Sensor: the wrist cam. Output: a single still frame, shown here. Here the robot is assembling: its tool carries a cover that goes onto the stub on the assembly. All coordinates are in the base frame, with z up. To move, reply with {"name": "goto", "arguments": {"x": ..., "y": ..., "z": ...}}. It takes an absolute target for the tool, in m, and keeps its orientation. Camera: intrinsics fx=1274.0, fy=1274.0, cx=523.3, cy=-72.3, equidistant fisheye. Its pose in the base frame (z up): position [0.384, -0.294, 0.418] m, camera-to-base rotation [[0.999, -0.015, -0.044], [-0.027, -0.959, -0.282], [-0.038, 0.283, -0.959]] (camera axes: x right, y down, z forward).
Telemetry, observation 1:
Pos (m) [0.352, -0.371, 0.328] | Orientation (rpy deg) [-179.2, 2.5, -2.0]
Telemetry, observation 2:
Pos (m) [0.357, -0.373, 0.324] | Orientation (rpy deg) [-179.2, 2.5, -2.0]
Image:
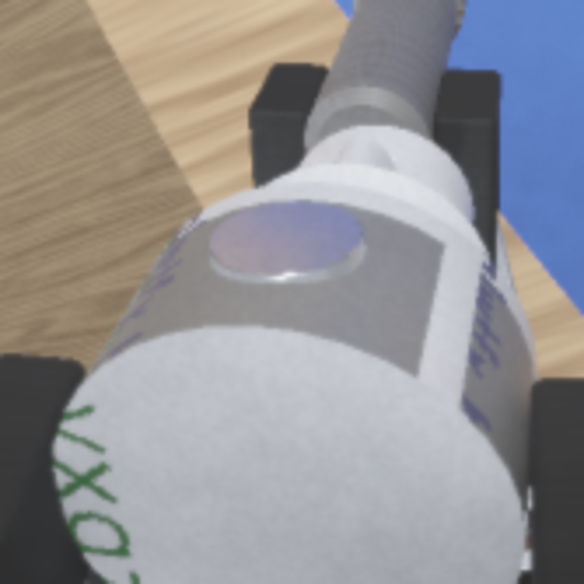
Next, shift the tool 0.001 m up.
{"name": "goto", "arguments": {"x": 0.357, "y": -0.373, "z": 0.325}}

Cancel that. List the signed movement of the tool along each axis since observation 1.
[0.005, -0.002, -0.004]

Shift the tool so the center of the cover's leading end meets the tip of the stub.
{"name": "goto", "arguments": {"x": 0.352, "y": -0.375, "z": 0.304}}
